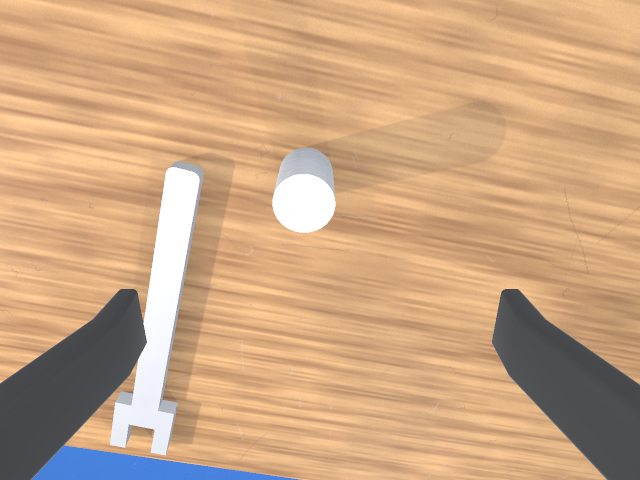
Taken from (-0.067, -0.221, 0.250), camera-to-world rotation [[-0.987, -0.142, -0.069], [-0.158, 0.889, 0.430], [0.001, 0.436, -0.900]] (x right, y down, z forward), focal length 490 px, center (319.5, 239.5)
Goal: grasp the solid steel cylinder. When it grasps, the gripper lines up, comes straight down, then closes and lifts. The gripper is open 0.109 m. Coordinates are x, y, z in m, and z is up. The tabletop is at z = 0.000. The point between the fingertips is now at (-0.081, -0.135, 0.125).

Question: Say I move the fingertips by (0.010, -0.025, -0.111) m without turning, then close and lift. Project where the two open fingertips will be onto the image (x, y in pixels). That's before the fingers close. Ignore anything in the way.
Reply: (195, 141) and (418, 141)

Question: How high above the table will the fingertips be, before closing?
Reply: 0.014 m

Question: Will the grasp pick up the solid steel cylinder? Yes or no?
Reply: No

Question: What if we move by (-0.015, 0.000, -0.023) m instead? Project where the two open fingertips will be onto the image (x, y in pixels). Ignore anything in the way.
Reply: (206, 284) and (515, 284)

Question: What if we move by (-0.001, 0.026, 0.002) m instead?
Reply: (144, 386) and (478, 386)
